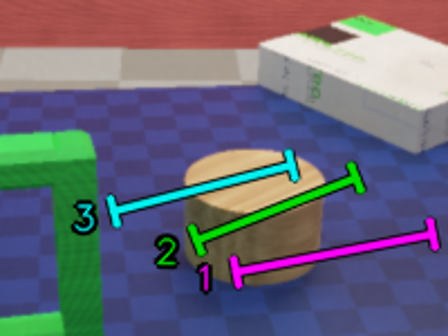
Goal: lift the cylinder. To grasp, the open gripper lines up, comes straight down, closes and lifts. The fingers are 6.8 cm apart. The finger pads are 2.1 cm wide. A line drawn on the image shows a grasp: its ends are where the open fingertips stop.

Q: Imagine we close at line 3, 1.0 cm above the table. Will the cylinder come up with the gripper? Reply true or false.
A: false
